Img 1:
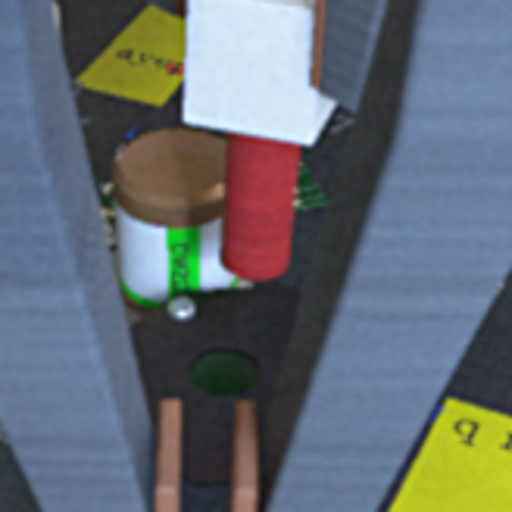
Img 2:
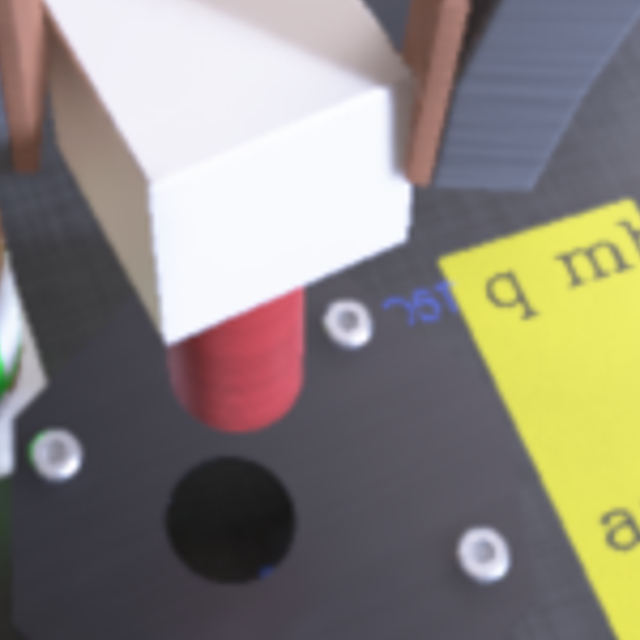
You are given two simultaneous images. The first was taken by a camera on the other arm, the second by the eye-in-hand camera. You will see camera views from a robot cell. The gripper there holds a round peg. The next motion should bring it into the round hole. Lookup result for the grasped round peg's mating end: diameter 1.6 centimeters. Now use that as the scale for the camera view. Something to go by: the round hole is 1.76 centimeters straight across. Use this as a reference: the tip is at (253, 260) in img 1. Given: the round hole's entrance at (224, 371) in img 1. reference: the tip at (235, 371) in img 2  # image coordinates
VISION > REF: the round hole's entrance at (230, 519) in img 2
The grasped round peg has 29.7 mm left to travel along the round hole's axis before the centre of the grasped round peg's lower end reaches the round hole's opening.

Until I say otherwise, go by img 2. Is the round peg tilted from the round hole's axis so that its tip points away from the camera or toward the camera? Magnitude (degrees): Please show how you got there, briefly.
If it were straight, the round peg would be seen about 23° from end-on
It's seen about 29° from end-on
Its top leans 29 - 23 = 6° away from the camera, so its tip points toward the camera
So: toward, 6°
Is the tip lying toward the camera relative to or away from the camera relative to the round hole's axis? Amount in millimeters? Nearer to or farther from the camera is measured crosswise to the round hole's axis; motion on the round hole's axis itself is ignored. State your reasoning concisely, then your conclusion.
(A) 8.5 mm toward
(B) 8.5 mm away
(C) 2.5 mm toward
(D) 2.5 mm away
Img 2: tip at (235, 371), round hole at (230, 519)
Img 1: tip at (253, 260), round hole at (224, 371)
Let g be the gap along the axis, d the offset away from img 2's camera, and s the offset to the right in img 2
s ≈ -0.2 mm
In img 2 it looks 17.5 mm out along the axis: 0.32 g + 0.95 d = 17.5
In img 1 it looks 25.6 mm out along the axis: 0.73 g + 0.47 d - 0.5 s = 25.6
Solving: g = 29.5 mm, d = 8.5 mm
So: B
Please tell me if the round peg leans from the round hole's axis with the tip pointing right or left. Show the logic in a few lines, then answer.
Tip at (235, 371)
50 mm back along its center line: (223, 126)
If it were straight, that would be at (245, 167)
The difference has a component of 23.8 px left
At about 10.07 px/mm, that's 23.8 / 10.07 = 2.4 mm
Its top leans asin(2.4 / 50) = 3° that way, so its tip points right
So: right
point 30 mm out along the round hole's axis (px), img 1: (227, 275)
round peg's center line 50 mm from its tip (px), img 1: (270, 50)
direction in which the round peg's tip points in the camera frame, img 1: [0.01, 0.72, 0.70]
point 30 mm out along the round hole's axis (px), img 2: (234, 435)
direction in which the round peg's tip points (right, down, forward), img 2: [0.09, 0.63, 0.77]
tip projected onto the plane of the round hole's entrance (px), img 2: (231, 459)
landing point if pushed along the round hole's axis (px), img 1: (249, 355)
